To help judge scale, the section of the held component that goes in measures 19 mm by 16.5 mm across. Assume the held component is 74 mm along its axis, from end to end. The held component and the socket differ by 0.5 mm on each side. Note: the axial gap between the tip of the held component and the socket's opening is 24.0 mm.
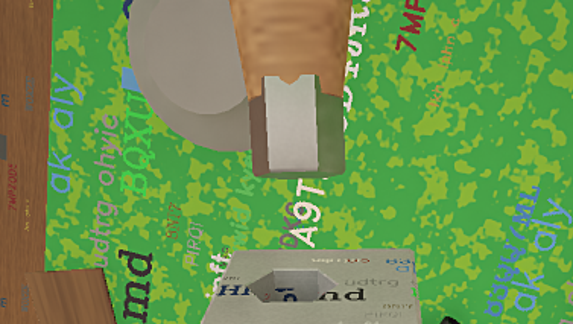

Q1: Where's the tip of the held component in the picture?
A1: (299, 175)

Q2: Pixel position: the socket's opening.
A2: (291, 284)

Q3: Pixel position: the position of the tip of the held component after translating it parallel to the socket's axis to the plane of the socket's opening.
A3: (305, 284)

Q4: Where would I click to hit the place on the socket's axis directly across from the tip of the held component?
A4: (283, 175)

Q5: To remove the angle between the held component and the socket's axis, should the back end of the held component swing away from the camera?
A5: no

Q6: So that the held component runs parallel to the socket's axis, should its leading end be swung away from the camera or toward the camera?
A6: away
